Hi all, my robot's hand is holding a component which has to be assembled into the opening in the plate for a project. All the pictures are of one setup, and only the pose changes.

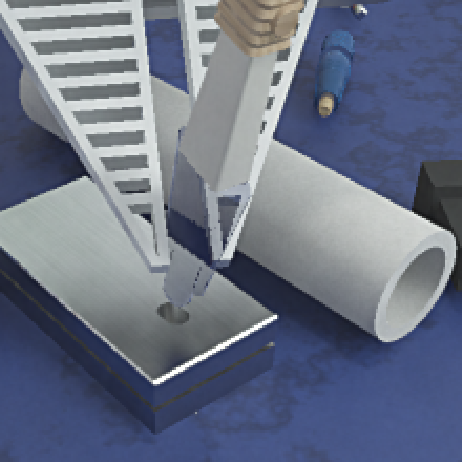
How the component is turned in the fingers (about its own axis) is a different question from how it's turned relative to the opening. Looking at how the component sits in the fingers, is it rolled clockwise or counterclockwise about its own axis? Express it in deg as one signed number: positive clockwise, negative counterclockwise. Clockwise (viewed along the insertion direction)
-25
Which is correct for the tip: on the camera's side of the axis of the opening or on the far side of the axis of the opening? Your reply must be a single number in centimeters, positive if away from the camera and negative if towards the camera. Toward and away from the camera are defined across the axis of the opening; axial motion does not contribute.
-0.4

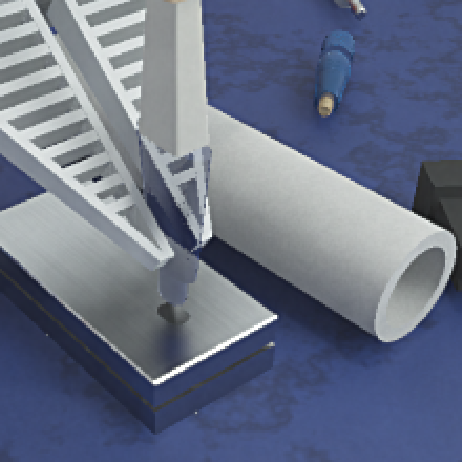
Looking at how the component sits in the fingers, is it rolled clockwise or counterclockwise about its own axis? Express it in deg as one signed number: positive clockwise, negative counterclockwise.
0
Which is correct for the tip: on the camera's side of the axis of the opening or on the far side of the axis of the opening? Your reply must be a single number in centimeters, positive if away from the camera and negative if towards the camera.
0.0

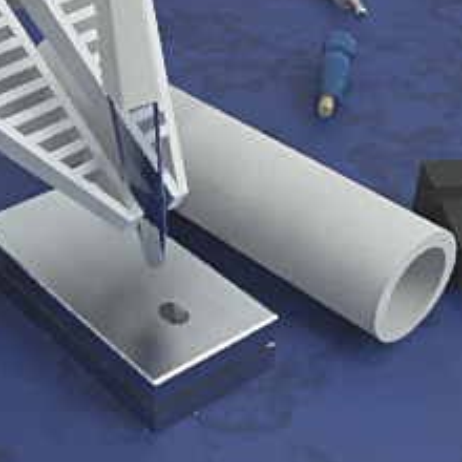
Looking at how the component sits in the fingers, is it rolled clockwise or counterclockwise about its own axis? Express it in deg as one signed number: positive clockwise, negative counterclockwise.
+18
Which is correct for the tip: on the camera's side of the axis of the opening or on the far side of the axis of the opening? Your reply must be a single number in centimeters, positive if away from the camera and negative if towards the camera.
+0.5

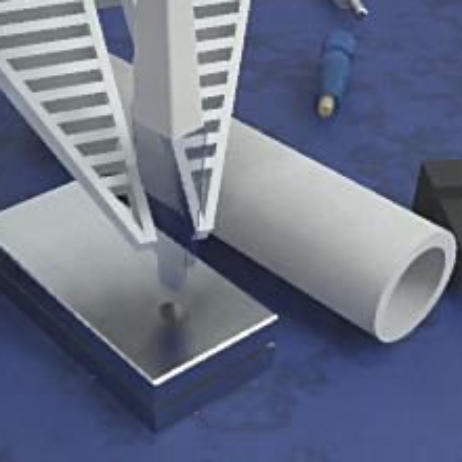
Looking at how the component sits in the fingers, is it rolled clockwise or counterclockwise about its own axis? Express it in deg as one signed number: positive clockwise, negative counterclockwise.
-22
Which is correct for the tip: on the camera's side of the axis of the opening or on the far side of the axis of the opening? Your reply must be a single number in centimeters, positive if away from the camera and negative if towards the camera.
+0.2

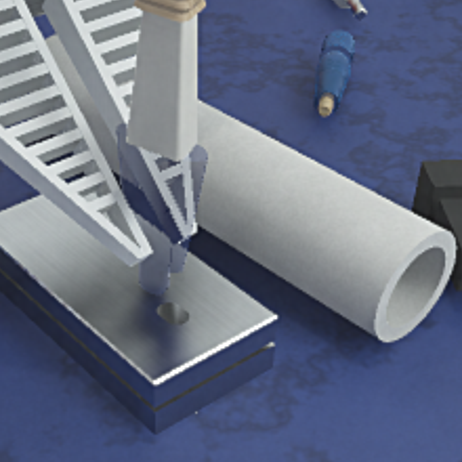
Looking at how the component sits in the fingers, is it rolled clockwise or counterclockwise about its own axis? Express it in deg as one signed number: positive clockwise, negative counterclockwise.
-23
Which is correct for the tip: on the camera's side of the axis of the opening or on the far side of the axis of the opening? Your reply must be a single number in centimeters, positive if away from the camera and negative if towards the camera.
+0.8

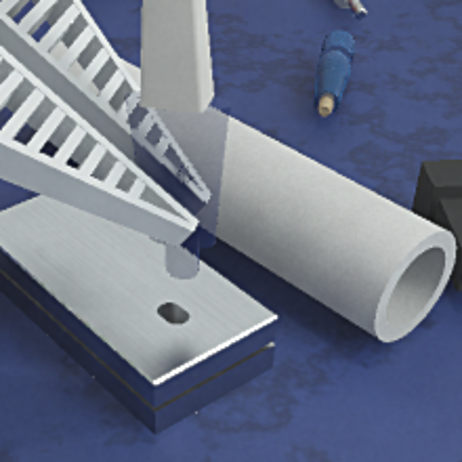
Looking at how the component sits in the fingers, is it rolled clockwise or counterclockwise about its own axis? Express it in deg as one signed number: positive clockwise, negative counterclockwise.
0
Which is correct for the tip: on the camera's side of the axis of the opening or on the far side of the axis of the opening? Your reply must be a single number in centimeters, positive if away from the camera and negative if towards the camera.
0.0

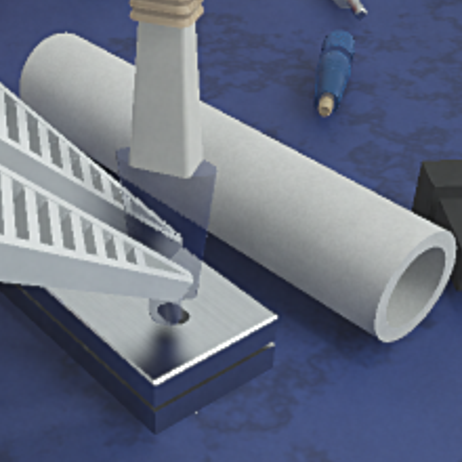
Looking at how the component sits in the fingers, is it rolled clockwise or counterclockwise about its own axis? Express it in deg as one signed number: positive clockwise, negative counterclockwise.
+31
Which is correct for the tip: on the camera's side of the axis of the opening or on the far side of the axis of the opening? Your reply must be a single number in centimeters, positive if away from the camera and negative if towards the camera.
-0.4

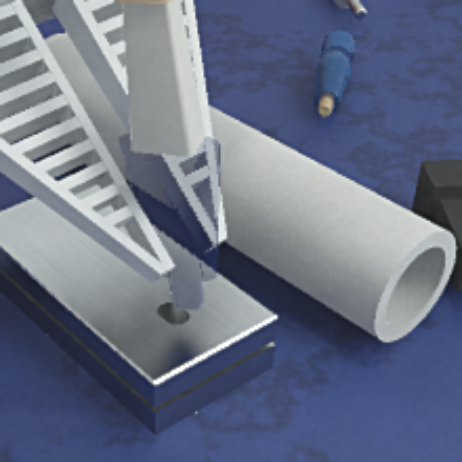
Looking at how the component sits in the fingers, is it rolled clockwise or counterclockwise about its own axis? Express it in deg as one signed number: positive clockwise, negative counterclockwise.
-31
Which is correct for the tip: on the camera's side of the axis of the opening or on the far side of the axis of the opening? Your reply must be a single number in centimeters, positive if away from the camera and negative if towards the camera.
-0.4
